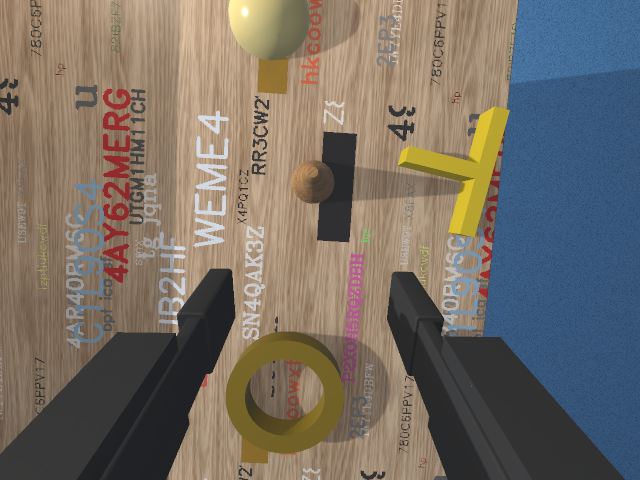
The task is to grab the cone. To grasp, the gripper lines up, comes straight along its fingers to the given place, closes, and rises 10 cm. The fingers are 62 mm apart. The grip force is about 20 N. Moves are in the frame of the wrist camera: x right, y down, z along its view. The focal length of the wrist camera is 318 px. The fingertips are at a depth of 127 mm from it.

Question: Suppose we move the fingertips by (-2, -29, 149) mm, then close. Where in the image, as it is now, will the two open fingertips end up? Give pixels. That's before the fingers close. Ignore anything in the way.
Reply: (278, 231) and (349, 232)

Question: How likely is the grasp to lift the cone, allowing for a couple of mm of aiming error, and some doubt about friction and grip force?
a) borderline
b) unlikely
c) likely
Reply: b

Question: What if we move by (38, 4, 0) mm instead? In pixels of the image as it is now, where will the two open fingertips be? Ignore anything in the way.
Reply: (328, 304) and (482, 306)

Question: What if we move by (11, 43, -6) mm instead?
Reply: (258, 411) and (421, 412)
